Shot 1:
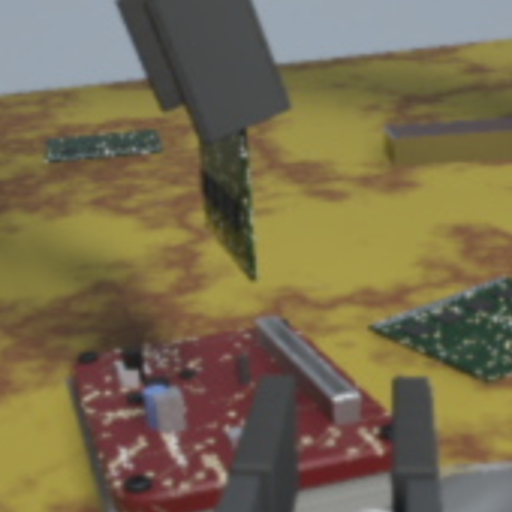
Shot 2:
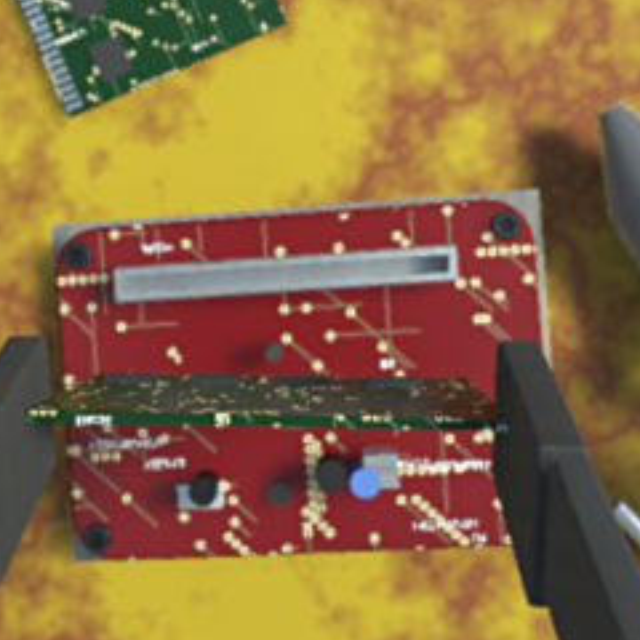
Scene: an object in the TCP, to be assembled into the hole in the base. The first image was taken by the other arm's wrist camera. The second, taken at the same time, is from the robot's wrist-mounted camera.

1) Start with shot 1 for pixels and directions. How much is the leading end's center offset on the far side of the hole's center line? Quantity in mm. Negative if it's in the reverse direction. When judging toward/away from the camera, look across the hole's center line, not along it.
-3.8
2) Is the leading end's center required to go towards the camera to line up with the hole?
no
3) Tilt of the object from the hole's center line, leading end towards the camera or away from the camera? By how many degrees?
towards, 1°
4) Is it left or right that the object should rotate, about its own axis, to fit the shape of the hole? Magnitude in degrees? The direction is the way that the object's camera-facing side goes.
right, 4°
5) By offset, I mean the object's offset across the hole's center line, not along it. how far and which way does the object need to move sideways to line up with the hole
16.6 mm right
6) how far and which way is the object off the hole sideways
16.6 mm left
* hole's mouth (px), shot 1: x=300, y=351
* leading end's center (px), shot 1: x=228, y=251
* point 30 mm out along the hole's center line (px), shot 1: x=292, y=242
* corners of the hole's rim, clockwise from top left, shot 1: x=260, y=319, x=272, y=317, x=351, y=392, x=336, y=395
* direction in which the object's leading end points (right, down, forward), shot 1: [0.06, 0.96, 0.26]
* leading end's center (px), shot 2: x=279, y=379
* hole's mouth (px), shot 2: x=282, y=274
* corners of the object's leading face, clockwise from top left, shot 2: x=107, y=372, x=459, y=376, x=459, y=386, x=107, y=381
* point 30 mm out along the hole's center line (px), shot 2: x=276, y=280
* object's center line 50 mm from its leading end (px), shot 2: x=261, y=419
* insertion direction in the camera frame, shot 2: [0.12, 0.00, 0.99]
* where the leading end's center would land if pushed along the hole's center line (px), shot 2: x=285, y=360
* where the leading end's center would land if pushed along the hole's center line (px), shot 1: x=238, y=362
